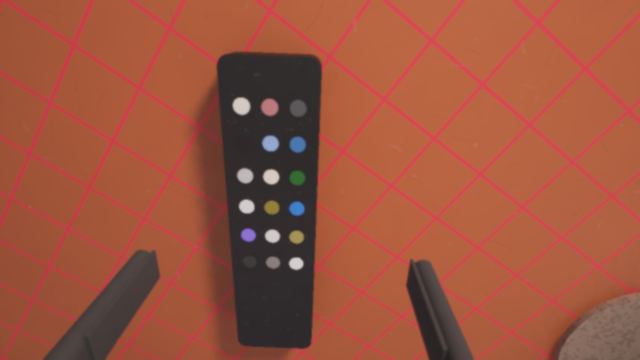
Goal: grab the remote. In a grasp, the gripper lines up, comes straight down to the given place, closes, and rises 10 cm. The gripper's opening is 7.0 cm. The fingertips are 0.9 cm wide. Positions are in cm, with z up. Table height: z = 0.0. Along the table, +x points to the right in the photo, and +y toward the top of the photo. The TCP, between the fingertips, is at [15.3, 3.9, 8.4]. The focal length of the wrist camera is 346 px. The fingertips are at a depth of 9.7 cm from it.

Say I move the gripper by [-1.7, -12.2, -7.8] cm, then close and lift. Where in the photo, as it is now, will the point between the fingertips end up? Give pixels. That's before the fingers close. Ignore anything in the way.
[277, 348]

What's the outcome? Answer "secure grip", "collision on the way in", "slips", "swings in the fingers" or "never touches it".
never touches it
